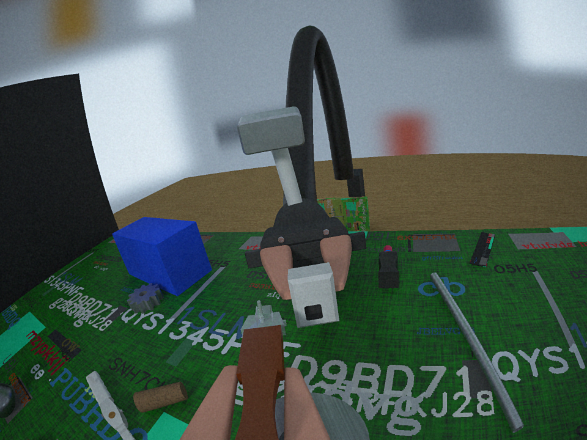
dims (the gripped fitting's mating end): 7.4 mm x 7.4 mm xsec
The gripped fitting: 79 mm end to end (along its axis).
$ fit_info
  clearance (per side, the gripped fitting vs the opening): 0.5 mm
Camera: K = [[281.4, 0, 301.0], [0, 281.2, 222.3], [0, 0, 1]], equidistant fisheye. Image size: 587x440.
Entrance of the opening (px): (313, 312)
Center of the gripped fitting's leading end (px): (264, 311)
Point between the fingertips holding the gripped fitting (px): (261, 369)
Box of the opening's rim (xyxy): [303, 303, 323, 320]
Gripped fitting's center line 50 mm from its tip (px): (260, 383)
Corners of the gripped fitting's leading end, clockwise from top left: (255, 306), (270, 304), (273, 317), (258, 318)
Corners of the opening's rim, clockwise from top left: (303, 306), (321, 303), (323, 318), (306, 320)
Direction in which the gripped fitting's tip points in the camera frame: [-0.08, -0.21, 0.98]
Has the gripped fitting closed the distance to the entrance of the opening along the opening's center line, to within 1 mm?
Yes
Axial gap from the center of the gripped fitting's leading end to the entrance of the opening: 0 mm
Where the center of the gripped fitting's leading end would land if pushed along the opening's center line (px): (264, 311)
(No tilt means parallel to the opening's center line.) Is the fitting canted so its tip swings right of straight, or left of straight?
Left
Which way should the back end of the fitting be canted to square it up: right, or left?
It should be canted left.
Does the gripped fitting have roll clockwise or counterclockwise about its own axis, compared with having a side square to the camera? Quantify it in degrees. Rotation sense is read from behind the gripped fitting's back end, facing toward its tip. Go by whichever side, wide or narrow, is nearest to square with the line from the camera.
Counterclockwise, 14.1 degrees
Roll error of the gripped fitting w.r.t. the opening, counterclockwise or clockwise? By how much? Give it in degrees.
Clockwise, 1.7 degrees
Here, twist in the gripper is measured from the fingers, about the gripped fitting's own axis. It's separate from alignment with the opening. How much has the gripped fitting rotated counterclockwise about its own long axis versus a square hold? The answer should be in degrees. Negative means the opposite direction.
8.7
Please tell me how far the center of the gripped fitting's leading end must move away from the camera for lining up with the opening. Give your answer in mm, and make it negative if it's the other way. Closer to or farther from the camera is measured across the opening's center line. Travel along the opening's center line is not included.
0
